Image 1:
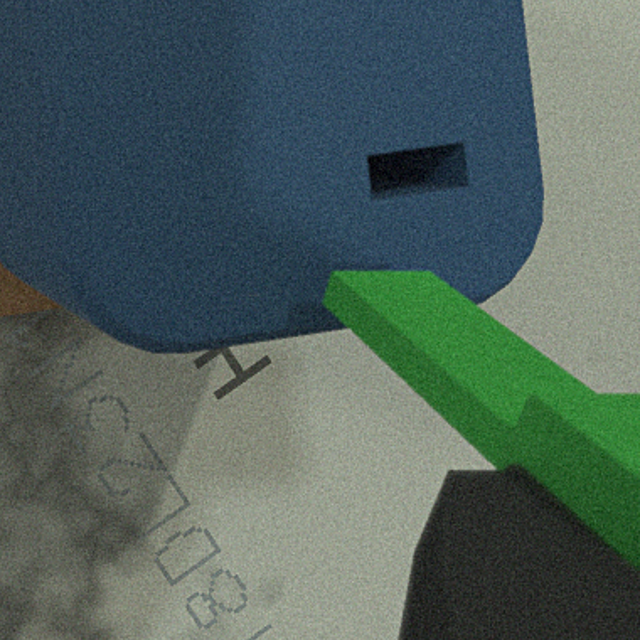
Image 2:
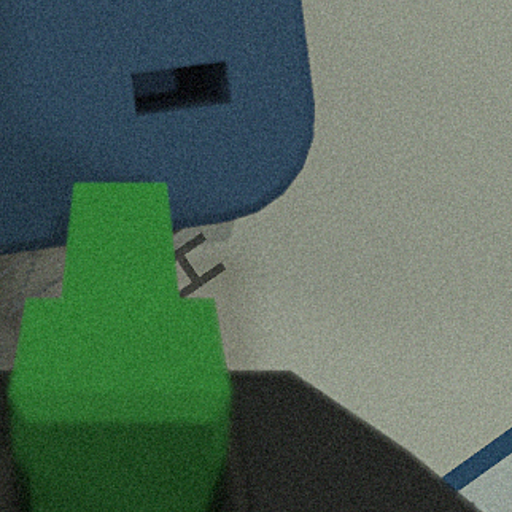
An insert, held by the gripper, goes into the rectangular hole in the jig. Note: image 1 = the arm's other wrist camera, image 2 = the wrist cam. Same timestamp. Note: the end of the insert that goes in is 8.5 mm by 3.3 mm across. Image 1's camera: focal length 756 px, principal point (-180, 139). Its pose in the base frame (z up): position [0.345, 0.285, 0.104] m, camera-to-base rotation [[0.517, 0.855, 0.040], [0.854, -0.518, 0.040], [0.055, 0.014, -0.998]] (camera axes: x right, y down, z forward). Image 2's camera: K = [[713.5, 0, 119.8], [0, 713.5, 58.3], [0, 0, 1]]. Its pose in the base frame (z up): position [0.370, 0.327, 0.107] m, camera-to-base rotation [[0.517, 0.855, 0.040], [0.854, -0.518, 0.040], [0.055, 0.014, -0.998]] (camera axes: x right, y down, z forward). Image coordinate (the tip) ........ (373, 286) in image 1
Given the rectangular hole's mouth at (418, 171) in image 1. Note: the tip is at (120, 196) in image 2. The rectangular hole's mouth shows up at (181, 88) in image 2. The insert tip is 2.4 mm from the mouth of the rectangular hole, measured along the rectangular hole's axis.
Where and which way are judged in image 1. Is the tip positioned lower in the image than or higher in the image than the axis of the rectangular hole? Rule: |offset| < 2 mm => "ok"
lower
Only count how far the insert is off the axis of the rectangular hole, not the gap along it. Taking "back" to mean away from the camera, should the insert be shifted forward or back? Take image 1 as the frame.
back
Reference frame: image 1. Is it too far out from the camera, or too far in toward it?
Too far in toward the camera, 4.4 mm.
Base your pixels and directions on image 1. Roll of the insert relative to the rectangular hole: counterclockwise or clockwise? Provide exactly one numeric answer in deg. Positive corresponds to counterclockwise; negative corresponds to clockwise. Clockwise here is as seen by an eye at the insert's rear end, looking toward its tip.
-7.0
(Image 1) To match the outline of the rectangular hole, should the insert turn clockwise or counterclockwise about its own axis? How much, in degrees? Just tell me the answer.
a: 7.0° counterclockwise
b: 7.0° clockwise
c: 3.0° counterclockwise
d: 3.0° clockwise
a
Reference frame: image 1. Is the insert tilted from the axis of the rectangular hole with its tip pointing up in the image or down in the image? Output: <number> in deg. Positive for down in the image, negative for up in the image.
-21.9
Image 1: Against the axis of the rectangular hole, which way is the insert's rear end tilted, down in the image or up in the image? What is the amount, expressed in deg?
down, 21.9°
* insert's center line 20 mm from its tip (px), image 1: (587, 463)
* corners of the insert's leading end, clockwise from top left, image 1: (330, 269), (428, 269), (416, 301), (320, 301)
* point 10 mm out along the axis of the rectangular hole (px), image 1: (526, 178)
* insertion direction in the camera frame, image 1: [-0.05, -0.01, 1.00]
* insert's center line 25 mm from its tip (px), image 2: (120, 428)
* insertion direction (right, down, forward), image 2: [-0.05, -0.01, 1.00]
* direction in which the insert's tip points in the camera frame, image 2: [0.00, -0.38, 0.92]
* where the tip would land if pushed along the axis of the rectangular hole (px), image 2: (118, 191)
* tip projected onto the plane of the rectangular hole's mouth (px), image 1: (353, 280)
